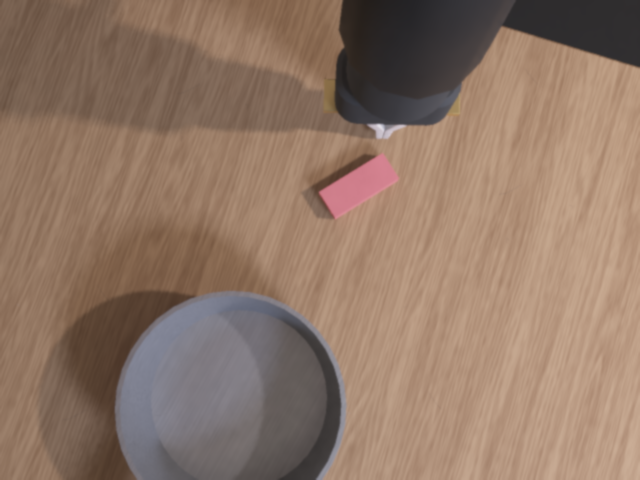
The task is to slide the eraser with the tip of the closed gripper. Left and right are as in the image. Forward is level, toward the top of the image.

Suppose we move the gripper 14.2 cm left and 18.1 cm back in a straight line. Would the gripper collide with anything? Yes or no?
Yes
